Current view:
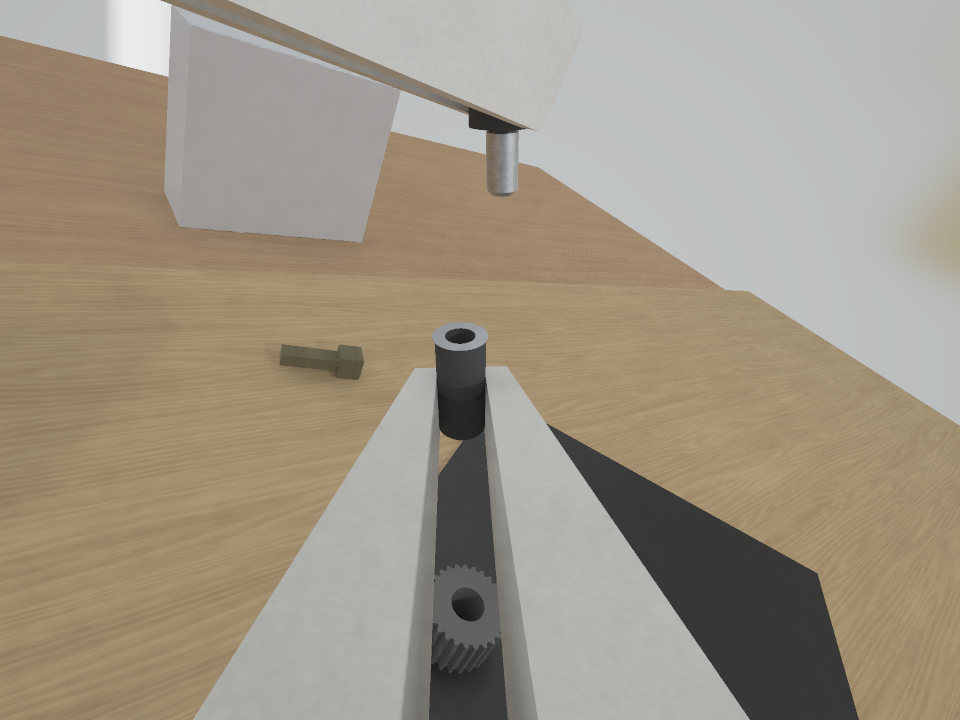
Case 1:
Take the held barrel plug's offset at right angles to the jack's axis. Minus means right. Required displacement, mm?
7.7 mm
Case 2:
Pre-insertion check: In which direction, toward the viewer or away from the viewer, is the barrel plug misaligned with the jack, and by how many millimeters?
Away from the viewer, 5.1 mm
